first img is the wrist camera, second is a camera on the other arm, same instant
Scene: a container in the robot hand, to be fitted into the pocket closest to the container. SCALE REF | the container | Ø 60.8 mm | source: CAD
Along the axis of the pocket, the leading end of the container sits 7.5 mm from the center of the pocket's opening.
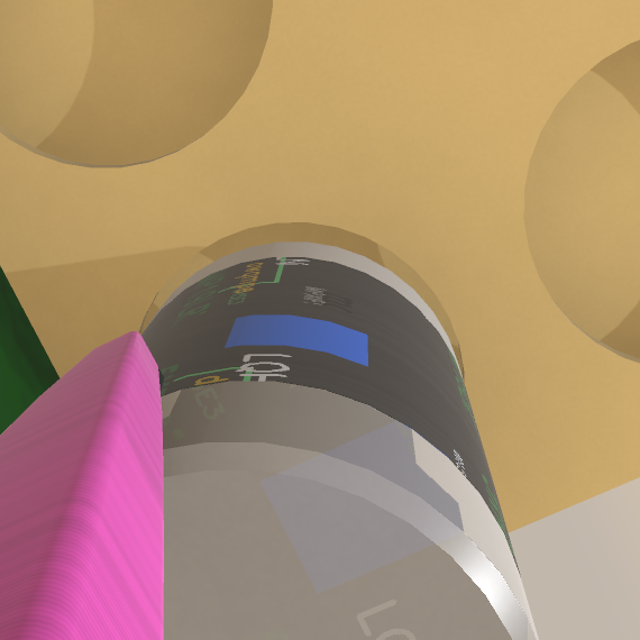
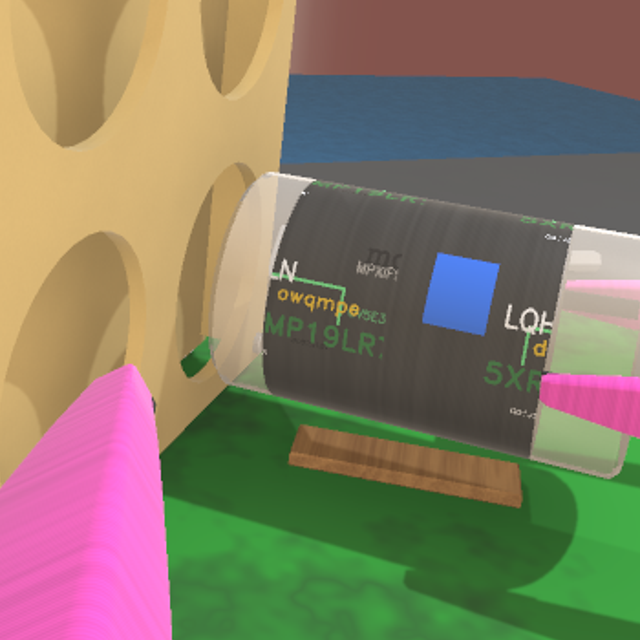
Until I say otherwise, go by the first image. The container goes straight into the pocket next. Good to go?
Yes. It's lined up and straight, so push it straight in.
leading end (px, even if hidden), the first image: [295, 402]
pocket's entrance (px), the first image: [296, 386]
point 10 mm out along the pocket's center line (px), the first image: [293, 403]
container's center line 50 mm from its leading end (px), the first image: [278, 514]
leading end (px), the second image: [247, 276]
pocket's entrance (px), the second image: [222, 272]
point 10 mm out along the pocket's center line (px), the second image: [255, 279]
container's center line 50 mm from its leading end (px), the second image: [422, 313]
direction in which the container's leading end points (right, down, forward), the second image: [-0.93, -0.18, 0.33]
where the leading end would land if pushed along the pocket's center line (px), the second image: [223, 271]
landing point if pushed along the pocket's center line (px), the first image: [297, 389]
